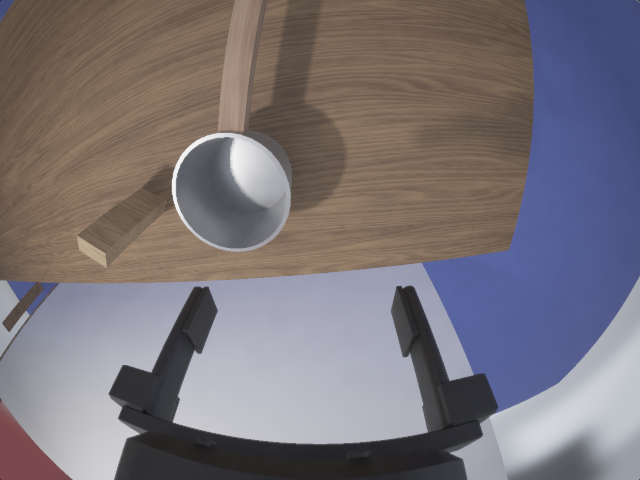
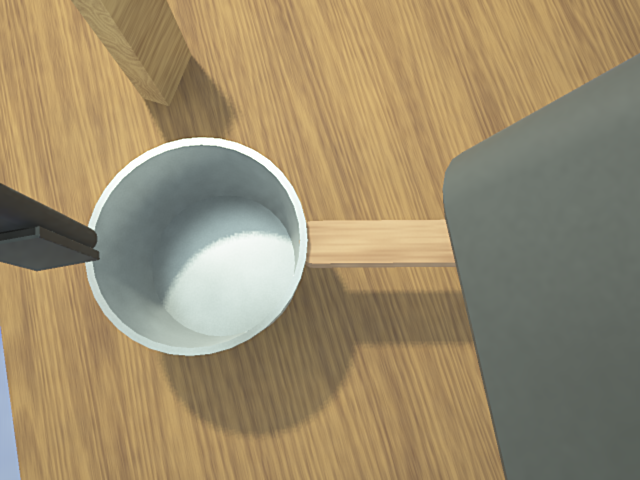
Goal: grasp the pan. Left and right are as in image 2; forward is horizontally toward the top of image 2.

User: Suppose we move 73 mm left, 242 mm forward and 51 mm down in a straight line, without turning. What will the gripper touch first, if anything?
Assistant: Nothing
